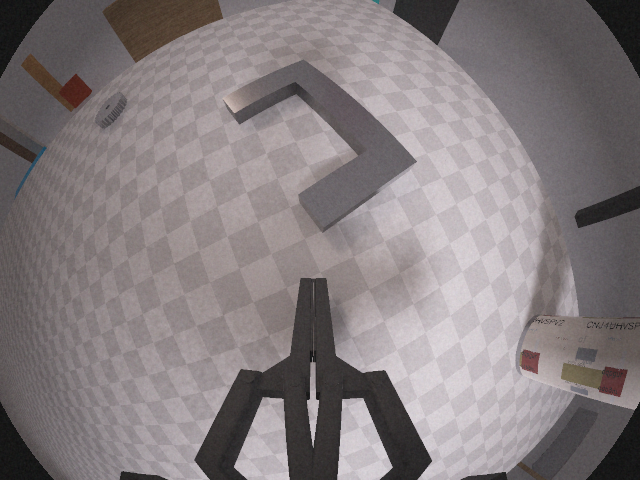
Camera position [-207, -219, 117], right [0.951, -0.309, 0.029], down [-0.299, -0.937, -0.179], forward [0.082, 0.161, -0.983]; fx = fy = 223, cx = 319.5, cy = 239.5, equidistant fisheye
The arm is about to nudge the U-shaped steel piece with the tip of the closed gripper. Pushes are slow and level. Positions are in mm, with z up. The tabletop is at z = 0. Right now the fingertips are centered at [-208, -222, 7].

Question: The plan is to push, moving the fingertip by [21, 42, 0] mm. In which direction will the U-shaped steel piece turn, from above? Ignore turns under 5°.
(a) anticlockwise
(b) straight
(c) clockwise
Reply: b
